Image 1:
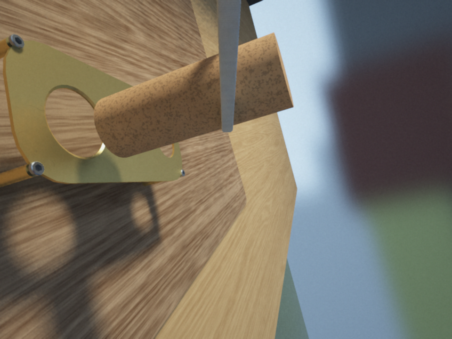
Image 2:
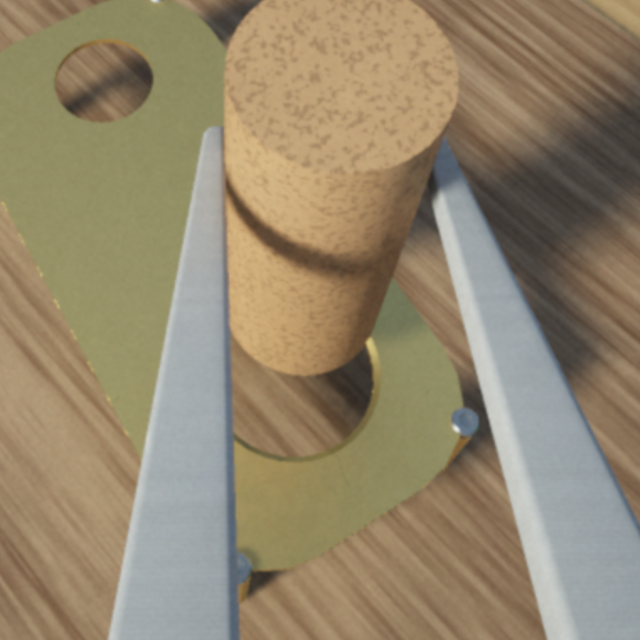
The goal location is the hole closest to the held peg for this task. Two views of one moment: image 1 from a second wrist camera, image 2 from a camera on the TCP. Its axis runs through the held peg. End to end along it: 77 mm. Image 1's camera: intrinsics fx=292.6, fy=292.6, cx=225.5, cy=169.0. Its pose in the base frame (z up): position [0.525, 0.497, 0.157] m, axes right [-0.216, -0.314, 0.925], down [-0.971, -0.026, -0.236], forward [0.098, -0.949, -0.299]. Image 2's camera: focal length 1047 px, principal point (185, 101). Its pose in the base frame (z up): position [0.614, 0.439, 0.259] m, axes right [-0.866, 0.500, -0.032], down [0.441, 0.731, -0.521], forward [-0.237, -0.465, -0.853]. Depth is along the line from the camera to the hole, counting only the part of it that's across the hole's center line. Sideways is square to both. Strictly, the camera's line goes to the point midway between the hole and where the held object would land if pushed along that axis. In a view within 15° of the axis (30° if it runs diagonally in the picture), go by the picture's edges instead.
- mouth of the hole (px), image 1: (78, 122)
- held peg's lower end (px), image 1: (117, 127)
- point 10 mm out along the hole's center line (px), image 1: (96, 115)
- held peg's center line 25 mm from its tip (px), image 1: (164, 111)
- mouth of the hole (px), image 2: (290, 370)
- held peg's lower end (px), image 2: (300, 299)
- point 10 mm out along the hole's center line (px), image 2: (293, 353)
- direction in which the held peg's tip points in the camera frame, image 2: [0.03, 0.52, 0.85]
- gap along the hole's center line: 14.3 mm
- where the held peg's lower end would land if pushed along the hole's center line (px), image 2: (296, 326)
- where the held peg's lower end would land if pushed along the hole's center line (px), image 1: (92, 136)
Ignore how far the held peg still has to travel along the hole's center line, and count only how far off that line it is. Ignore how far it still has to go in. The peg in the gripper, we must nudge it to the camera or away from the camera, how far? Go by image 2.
To the camera, 8.7 mm.
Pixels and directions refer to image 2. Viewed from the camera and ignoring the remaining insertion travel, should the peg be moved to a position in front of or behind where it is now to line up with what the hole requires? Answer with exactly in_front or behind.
in_front
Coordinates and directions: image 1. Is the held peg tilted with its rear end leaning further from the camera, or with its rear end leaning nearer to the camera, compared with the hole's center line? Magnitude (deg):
nearer, 0.1°
